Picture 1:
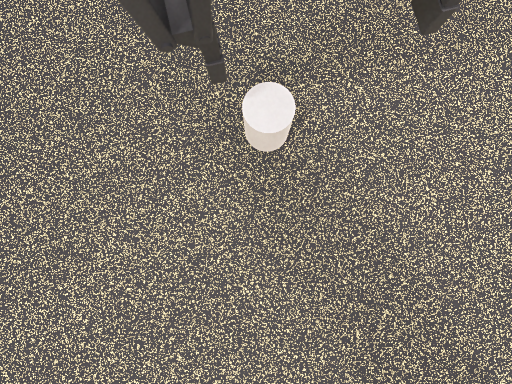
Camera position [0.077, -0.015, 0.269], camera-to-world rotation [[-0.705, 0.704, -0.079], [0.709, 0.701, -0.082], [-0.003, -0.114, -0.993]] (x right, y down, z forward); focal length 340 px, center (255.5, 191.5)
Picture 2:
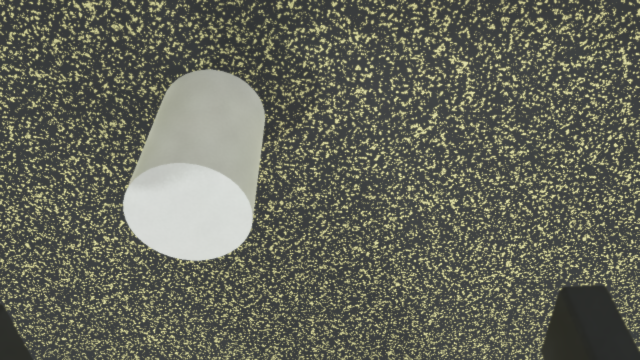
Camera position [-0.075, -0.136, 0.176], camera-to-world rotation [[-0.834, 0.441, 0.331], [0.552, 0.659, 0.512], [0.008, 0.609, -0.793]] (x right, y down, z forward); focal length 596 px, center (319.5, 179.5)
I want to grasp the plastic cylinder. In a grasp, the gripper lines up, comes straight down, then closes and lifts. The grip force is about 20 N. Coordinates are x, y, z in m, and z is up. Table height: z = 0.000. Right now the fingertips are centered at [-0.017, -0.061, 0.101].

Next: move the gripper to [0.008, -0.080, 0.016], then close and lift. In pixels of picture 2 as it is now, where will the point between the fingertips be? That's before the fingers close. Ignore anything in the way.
[192, 104]

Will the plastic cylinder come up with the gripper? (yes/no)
yes

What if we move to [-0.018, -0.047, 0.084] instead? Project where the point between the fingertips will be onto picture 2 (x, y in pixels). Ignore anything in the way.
[324, 300]

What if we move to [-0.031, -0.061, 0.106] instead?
[346, 326]

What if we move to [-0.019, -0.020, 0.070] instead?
[381, 314]

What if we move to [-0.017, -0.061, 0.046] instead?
[291, 165]

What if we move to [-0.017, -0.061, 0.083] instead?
[286, 264]
